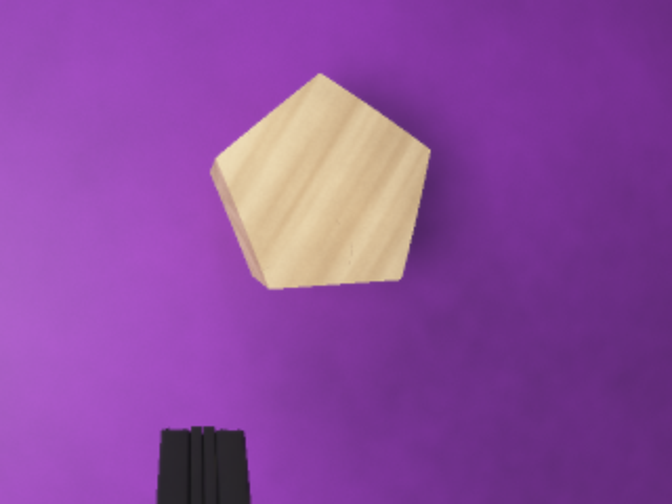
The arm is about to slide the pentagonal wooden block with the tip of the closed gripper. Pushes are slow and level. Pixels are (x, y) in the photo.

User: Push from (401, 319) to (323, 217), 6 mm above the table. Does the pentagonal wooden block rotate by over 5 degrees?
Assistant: No.
